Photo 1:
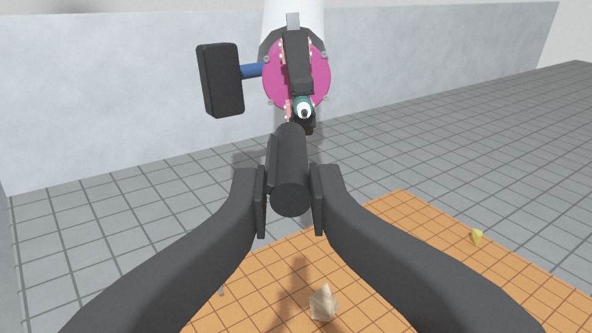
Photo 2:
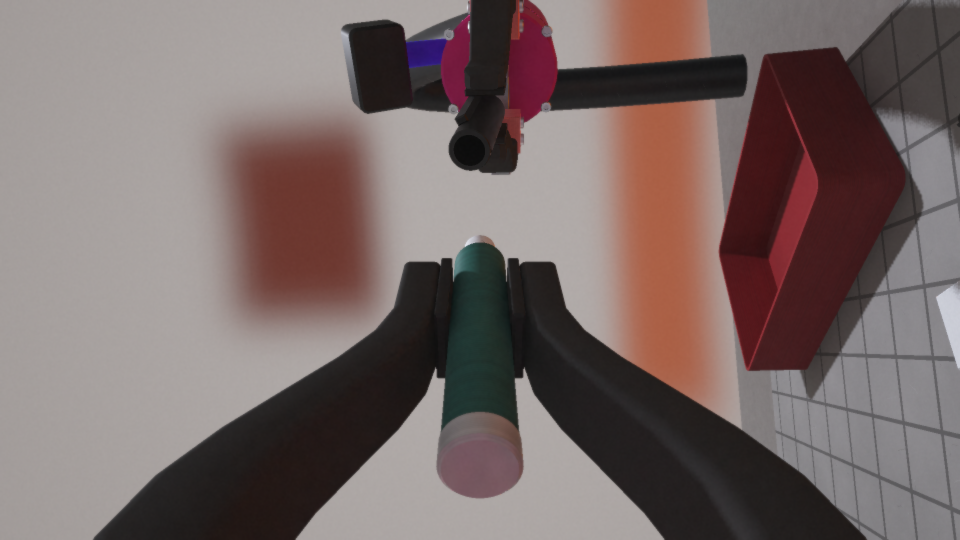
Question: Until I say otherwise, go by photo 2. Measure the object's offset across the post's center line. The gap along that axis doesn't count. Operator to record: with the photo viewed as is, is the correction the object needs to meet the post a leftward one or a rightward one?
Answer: Rightward
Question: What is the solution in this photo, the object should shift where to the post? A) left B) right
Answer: B
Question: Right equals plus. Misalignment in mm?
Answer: -3.3 mm
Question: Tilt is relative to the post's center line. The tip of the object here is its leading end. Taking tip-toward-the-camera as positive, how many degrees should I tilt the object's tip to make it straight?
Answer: 2 degrees
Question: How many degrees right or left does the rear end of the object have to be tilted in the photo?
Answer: 7° left.
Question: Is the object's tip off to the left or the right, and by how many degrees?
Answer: The left, 7°
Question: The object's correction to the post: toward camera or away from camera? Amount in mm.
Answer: Away from camera, 8.3 mm.
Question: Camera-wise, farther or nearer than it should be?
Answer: Nearer
